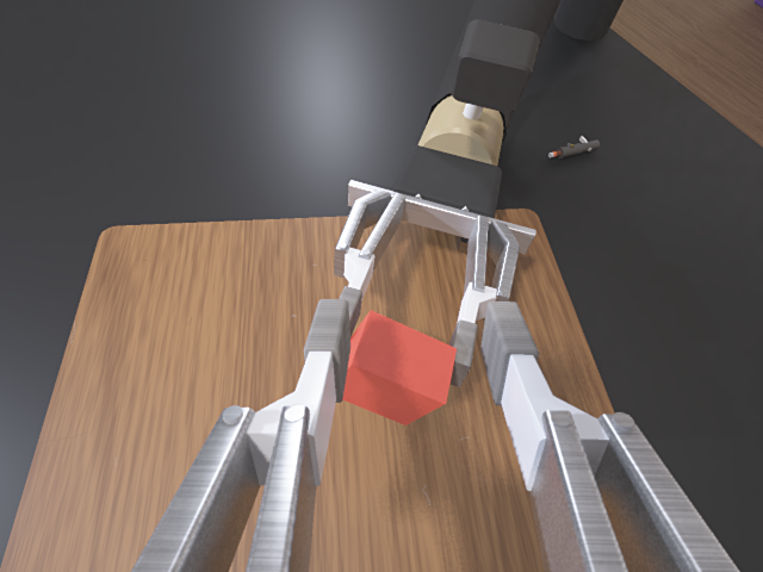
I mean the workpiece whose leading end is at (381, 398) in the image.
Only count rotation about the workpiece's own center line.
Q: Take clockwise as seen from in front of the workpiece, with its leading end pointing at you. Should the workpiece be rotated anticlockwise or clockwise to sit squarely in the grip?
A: anticlockwise
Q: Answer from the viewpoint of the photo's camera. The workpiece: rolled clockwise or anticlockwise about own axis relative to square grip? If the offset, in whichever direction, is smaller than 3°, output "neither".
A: clockwise
